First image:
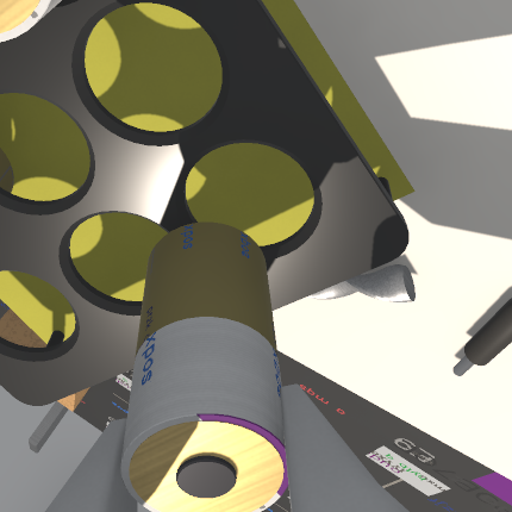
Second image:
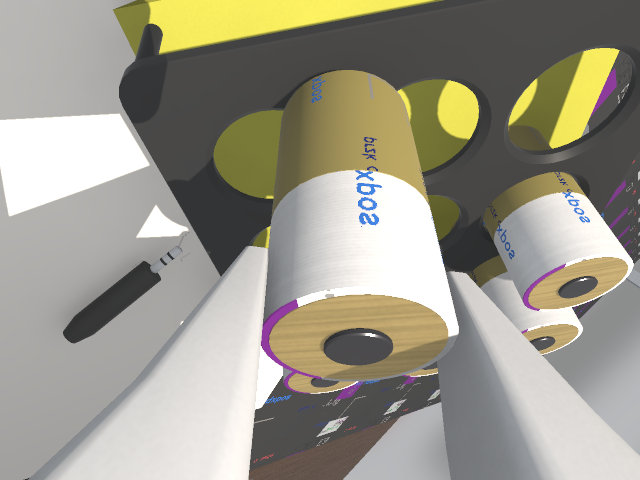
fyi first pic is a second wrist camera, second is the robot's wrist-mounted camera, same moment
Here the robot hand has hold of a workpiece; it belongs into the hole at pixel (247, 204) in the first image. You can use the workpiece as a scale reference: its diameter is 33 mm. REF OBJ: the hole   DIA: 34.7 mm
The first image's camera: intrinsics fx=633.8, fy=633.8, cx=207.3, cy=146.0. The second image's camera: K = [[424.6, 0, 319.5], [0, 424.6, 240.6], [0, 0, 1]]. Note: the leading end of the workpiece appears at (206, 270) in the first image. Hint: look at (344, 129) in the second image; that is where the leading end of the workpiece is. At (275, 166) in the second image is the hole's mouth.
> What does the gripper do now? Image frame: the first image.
Swing the workpiece's tail end 7° to the left and 2° away from the viewer, pivoting on its tip. Move the workpiece 8.1 mm to the right and 21.9 mm toward the viewer. Then guide it straight in.
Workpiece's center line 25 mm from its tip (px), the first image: (206, 336)
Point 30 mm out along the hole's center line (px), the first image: (238, 280)
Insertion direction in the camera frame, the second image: [-0.12, -0.78, 0.62]
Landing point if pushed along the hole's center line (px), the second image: (342, 121)
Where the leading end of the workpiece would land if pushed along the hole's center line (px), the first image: (208, 262)
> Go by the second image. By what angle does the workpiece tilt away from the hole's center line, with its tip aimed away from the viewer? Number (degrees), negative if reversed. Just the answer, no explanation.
3
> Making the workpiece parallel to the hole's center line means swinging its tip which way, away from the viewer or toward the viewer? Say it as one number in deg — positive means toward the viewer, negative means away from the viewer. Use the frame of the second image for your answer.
3
